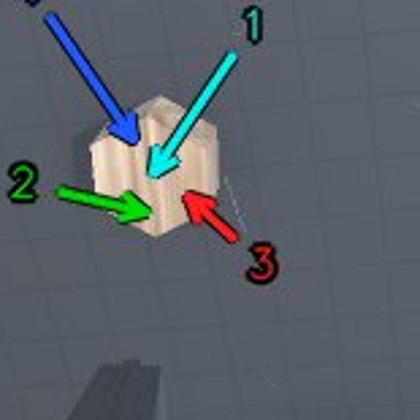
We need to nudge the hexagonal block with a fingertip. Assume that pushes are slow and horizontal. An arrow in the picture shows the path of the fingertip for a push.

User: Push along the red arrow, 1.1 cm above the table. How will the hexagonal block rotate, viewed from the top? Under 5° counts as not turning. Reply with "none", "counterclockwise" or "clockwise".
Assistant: none
